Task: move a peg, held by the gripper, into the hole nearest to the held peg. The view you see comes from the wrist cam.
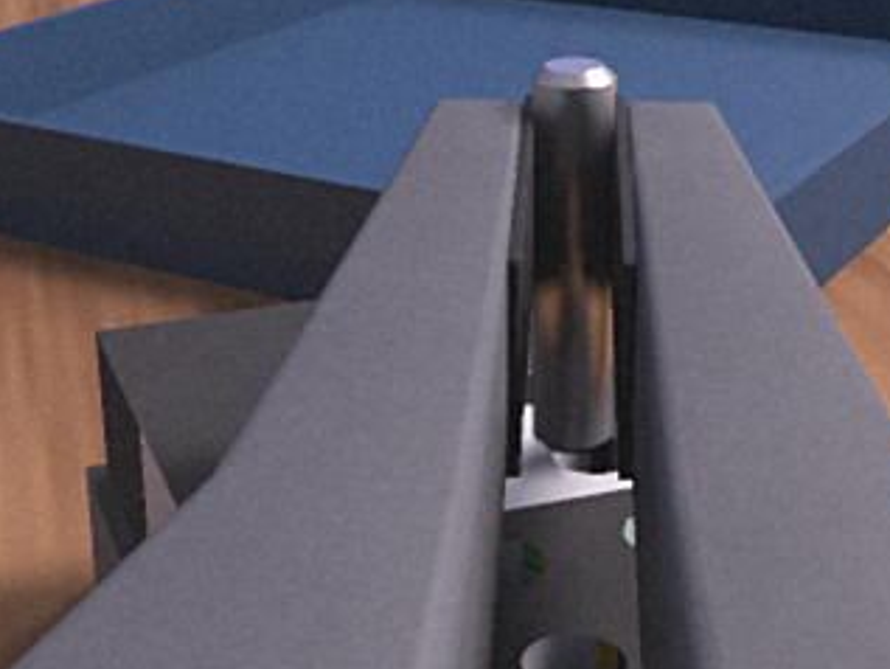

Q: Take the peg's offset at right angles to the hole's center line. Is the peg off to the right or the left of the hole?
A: It's off to the left.

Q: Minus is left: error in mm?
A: -1.8 mm

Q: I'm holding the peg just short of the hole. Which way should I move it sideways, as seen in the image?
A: Right.
